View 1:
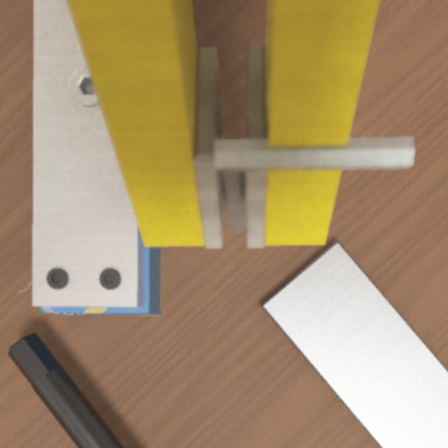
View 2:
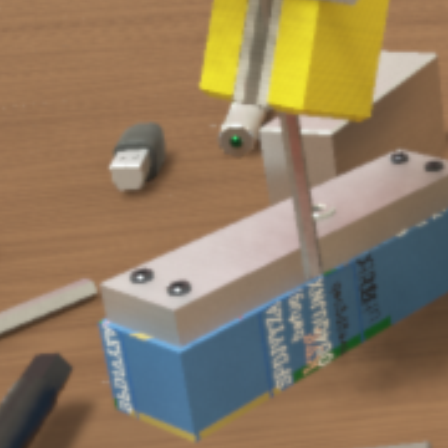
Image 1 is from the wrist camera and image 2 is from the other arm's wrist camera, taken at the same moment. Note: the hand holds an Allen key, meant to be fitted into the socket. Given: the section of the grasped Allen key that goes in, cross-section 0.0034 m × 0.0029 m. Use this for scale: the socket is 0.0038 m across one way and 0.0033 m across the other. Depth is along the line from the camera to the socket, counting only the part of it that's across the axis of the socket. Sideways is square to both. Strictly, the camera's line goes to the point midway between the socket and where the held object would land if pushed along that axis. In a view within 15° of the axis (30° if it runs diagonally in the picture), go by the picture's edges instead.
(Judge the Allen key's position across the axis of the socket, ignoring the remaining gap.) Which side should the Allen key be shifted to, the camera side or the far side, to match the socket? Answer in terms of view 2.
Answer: The far side, 42 mm.
